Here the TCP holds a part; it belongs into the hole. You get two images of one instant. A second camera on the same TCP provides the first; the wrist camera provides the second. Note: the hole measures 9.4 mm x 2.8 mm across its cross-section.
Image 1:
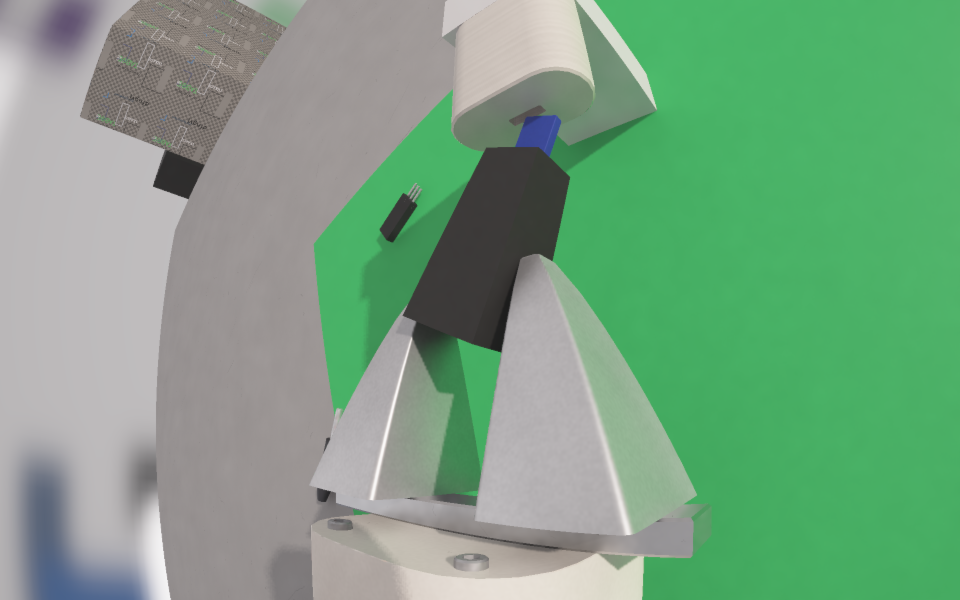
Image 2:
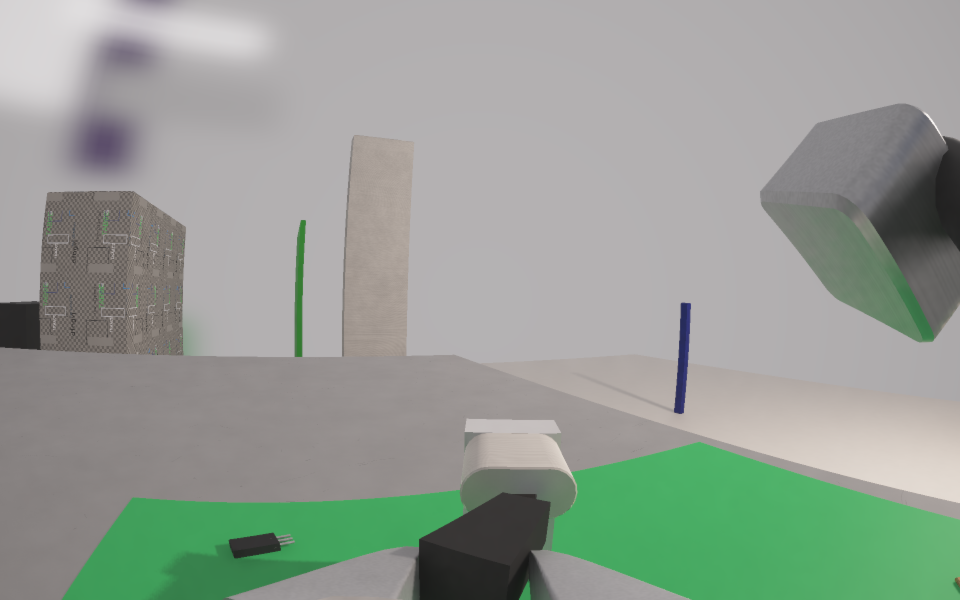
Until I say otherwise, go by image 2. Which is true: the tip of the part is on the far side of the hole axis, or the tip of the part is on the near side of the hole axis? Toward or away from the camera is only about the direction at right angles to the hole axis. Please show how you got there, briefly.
Image 2: leading end at (536, 502), hole at (522, 497)
Image 1: leading end at (543, 118), hole at (527, 115)
Let g be the gap along the axis, d the offset away from image 2's camera, and s the offset to the right in image 2
s ≈ 4.1 mm
In image 2 it looks 2.4 mm out along the axis: 0.44 g + 0.9 d - 0.03 s = 2.4
In image 1 it looks 0.9 mm out along the axis: 0.75 g + 0.45 d - 0.48 s = 0.9
Solving: g = 3.0 mm, d = 1.3 mm
Answer: Far side
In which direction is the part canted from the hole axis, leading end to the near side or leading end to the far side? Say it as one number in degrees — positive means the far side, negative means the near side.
8
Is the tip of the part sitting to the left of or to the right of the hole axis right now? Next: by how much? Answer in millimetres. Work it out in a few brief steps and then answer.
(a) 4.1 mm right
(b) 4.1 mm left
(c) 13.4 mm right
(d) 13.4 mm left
Leading end at (536, 502), hole at (522, 497)
Gap along the axis ≈ 3.0 mm
Pushed straight in, it lands at (535, 498)
Its miss has a component of 12.8 px right
Scale that way ≈ 3.09 px/mm
Offset = 12.8 / 3.09 = 4.1 mm
Answer: a
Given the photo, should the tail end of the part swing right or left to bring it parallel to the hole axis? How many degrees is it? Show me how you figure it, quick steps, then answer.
Leading end at (536, 502)
50 mm back along its center line: (467, 580)
If it were straight, that would be at (560, 597)
The difference has a component of 88.3 px left
At about 4.54 px/mm, that's 88.3 / 4.54 = 19.4 mm
Its tail end leans asin(19.4 / 50) = 23° that way, so its leading end points right
Answer: Right, 23°
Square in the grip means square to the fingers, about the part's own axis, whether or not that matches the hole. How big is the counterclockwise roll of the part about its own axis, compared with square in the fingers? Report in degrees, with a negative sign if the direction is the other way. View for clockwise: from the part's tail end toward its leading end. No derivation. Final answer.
-2
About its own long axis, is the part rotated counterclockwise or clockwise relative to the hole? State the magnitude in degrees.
Clockwise, 2°
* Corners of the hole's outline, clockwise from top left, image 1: (508, 120), (539, 104), (546, 111), (515, 126)
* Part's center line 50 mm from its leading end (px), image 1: (471, 323)
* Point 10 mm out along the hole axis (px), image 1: (529, 148)
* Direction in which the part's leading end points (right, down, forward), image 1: [0.33, -0.94, 0.05]
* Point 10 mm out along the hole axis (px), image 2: (524, 511)
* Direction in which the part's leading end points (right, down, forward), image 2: [0.42, 0.04, 0.91]
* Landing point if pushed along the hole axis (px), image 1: (542, 109)
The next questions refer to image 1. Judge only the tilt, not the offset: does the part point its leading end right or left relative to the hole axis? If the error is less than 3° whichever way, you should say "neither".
Right
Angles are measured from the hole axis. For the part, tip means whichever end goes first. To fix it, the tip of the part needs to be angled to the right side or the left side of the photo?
It needs to be angled to the left side.
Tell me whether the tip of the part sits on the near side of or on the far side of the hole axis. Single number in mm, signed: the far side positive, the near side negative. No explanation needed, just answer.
-2.0
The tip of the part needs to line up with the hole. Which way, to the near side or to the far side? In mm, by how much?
Far side, 2.0 mm
